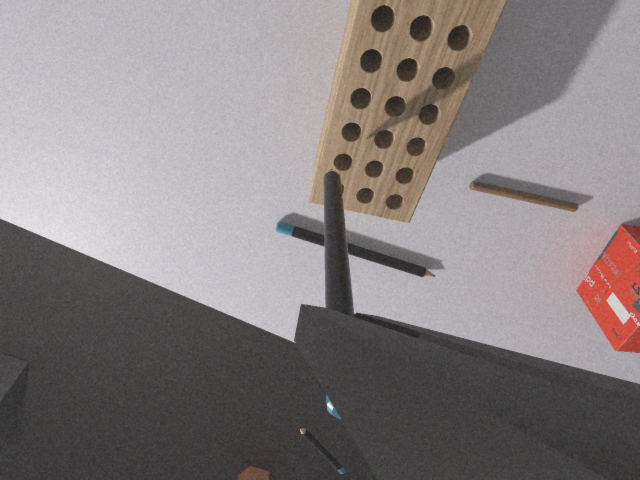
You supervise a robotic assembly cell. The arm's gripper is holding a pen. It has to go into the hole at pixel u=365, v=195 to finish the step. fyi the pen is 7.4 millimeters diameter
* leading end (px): (331, 169)
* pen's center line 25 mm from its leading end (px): (333, 195)
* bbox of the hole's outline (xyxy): [356, 188, 374, 203]
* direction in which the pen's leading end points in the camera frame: [0.01, -0.56, 0.83]
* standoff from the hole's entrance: 0.009 m
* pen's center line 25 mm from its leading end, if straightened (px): (329, 199)
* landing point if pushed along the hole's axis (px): (331, 160)
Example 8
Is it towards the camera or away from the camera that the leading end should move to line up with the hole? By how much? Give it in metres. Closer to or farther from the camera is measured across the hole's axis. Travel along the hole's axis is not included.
0.020 m away
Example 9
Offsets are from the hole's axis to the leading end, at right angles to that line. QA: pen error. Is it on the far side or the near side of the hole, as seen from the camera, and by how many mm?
Near side, 20 mm
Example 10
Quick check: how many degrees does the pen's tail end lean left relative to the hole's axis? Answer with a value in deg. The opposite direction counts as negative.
-3
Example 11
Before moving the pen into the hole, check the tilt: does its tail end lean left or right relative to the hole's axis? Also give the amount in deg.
3° right
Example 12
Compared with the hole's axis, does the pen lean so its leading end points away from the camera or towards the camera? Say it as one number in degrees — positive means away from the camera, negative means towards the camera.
4
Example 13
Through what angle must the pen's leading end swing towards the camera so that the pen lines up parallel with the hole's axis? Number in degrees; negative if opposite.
4
